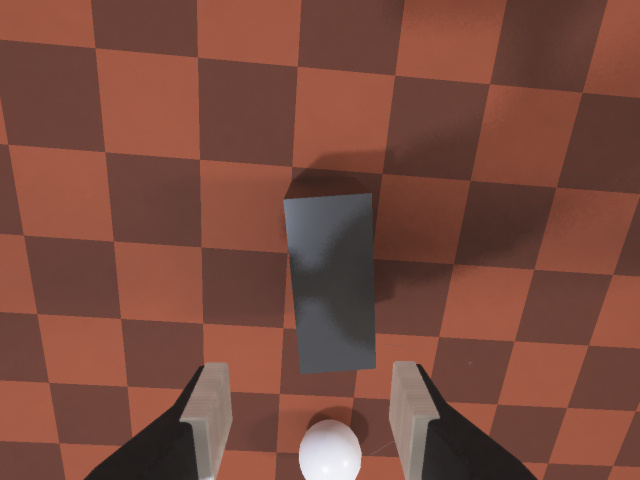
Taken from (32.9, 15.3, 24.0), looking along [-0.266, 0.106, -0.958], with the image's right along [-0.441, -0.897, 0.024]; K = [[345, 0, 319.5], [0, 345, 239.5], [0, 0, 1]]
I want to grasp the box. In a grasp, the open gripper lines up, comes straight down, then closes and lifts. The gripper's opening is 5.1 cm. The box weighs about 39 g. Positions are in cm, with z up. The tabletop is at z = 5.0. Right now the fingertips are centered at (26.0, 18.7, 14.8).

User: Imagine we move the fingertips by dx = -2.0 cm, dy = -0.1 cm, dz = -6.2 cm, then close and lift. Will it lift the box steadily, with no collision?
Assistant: Yes.

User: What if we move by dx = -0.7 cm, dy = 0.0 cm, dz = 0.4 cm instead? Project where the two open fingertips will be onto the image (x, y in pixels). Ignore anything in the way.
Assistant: (238, 418) and (402, 416)

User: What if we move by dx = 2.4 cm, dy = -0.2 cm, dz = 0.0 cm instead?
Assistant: (194, 330) and (364, 329)

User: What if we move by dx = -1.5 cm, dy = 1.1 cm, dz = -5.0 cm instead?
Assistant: (250, 348) and (358, 348)

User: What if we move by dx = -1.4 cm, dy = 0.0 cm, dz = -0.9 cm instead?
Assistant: (256, 403) and (400, 401)
